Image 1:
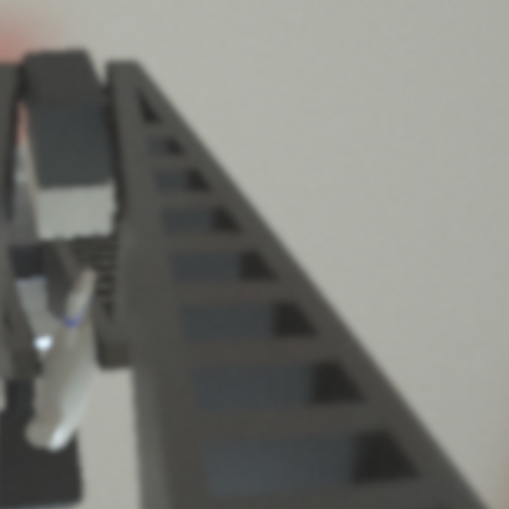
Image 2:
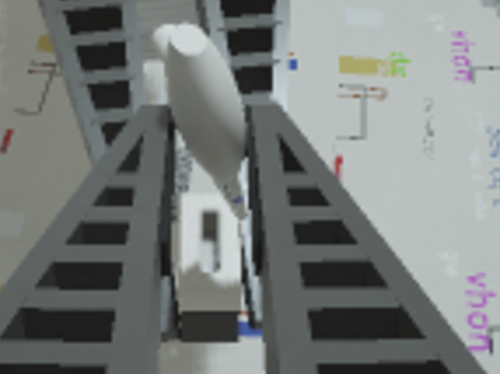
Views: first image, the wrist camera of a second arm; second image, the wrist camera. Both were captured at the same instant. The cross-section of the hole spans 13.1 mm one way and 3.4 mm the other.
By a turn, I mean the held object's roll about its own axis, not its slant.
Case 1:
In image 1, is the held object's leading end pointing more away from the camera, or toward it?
Toward
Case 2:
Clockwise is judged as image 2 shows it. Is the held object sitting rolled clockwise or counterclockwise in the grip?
Counterclockwise
